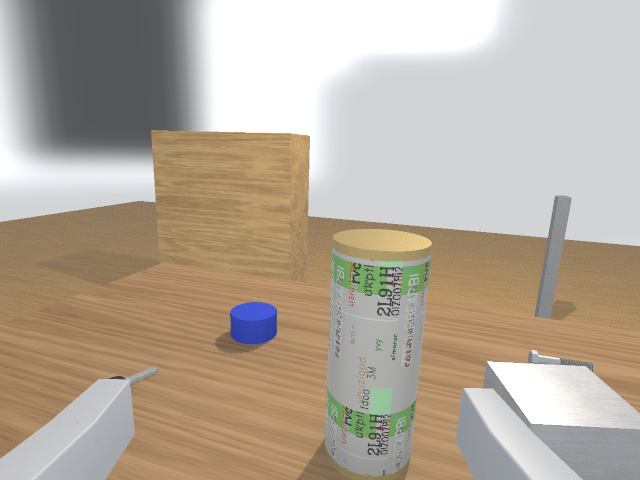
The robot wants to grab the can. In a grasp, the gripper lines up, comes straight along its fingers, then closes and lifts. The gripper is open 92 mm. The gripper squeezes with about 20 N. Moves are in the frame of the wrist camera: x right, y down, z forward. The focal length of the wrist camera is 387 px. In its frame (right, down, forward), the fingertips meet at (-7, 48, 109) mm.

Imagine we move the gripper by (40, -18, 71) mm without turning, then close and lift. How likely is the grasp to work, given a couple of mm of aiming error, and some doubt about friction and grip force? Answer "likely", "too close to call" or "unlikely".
unlikely

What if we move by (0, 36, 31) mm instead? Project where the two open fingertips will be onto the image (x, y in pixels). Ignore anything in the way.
(174, 470) and (428, 475)

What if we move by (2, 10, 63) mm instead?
(205, 367) and (411, 372)

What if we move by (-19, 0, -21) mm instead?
(3, 447) and (407, 456)

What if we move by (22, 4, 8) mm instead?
(218, 411) and (522, 418)

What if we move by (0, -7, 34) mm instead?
(177, 349) and (425, 355)

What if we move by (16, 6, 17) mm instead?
(207, 403) and (490, 410)

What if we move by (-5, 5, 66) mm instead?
(193, 355) and (396, 360)
